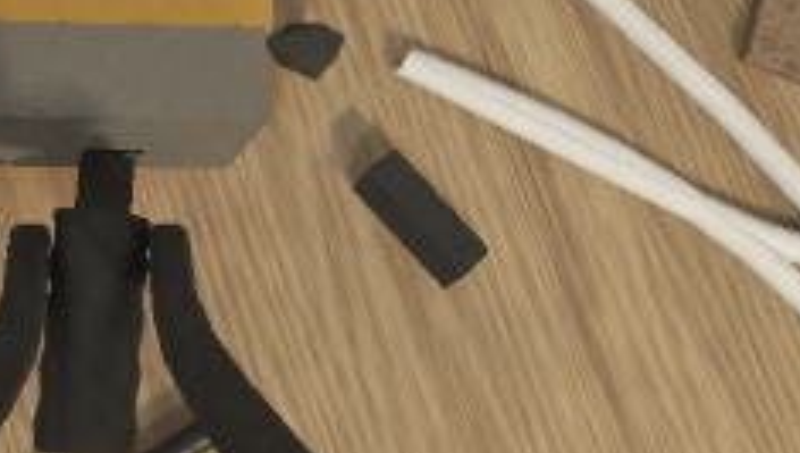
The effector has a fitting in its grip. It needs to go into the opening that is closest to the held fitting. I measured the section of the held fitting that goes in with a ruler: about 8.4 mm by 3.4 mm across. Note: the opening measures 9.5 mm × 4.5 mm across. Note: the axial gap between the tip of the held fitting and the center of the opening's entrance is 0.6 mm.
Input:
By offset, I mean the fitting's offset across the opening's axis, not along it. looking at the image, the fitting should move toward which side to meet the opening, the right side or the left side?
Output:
the right side
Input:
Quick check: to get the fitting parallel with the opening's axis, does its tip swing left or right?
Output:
Left
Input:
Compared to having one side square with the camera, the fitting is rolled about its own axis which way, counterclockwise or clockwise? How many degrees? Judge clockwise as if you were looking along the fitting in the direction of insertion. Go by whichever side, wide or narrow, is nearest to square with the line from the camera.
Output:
Hard to tell from this view: probably between 32° clockwise and 1° clockwise. A closer look or another angle would help.
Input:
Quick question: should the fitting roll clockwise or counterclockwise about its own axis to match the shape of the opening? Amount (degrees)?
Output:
Unclear from this view: somewhere between 1° clockwise and 30° counterclockwise. I'd look again from closer, or from another side.
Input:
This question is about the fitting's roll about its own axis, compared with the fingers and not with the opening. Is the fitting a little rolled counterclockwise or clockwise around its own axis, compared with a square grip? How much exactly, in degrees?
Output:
Unclear from this view: probably between 47° clockwise and 16° clockwise. A closer look or another angle would help.
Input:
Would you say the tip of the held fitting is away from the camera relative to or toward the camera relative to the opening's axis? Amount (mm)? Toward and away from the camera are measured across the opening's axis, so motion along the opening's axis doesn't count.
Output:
Can't tell exactly from this view: somewhere between 9.0 mm toward and 3.0 mm away. I'd look again from closer, or from another side.
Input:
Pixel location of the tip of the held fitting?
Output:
(107, 155)
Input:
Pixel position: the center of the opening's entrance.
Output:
(114, 151)
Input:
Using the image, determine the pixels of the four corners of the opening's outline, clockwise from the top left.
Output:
(85, 148), (144, 149), (142, 155), (84, 154)
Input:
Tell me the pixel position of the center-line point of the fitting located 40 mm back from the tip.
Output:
(86, 412)
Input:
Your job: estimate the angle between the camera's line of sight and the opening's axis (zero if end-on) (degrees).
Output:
78°
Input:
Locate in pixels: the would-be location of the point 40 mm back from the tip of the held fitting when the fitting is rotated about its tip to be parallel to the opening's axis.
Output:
(107, 414)
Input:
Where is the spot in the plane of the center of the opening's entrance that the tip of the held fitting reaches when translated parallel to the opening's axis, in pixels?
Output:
(107, 152)
